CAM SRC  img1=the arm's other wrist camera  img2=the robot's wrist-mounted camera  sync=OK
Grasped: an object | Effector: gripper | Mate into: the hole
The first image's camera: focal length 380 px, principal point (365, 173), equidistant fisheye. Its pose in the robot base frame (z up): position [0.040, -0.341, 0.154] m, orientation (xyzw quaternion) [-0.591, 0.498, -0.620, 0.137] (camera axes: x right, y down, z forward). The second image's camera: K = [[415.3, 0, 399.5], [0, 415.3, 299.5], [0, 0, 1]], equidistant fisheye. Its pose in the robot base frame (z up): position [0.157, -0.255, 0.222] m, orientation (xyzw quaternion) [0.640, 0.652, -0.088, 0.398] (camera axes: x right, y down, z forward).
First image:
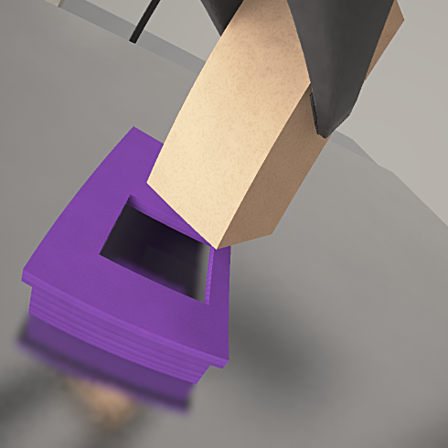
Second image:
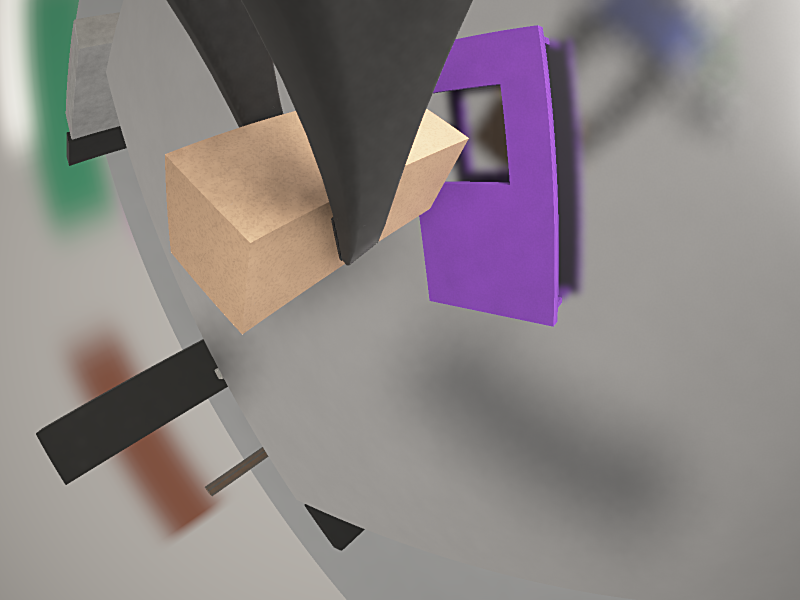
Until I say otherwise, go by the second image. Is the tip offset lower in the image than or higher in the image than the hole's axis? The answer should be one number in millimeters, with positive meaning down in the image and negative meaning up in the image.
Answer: 1.4
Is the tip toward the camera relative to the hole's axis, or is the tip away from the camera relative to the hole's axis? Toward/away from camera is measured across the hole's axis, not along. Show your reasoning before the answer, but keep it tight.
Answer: The second image: tip at (413, 149), hole at (461, 136)
The first image: tip at (211, 210), hole at (164, 245)
Let g be the gap along the axis, d the offset away from the second image's camera, and s the offset downward in the second image
s ≈ 1.4 mm
In the second image it looks 21.1 mm out along the axis: 0.52 g + 0.85 d - 0.01 s = 21.1
In the first image it looks 20.8 mm out along the axis: 0.8 g + 0.12 d + 0.59 s = 20.8
Solving: g = 23.4 mm, d = 10.5 mm
Answer: away
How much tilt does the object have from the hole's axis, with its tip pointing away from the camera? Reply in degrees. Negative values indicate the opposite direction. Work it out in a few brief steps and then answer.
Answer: If it were straight, the object would be seen about 38° from end-on
It's seen about 37° from end-on
Its rear end leans 38 - 37 = 1° toward the camera, so its tip points away from the camera
Answer: 1
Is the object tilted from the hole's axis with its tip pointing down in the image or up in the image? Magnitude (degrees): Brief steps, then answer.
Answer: Tip at (413, 149)
50 mm back along its center line: (330, 184)
If it were straight, that would be at (322, 169)
The difference has a component of 15.9 px down in the image
At about 2.92 px/mm, that's 15.9 / 2.92 = 5.4 mm
Its rear end leans asin(5.4 / 50) = 6° that way, so its tip points up in the image
Answer: 6° up
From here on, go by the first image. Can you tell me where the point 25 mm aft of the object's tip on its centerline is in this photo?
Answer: (240, 154)
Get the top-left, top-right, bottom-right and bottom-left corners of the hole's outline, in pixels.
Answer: (130, 194), (215, 238), (208, 304), (98, 254)
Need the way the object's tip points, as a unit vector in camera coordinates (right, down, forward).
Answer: [-0.53, 0.84, 0.12]
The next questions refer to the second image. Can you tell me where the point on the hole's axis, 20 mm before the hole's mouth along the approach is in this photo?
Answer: (436, 141)
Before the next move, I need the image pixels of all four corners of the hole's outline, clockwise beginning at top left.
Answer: (416, 95), (500, 83), (509, 184), (428, 183)
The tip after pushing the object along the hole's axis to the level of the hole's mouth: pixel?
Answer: (443, 143)
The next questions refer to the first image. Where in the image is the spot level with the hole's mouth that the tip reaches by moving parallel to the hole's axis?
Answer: (187, 252)
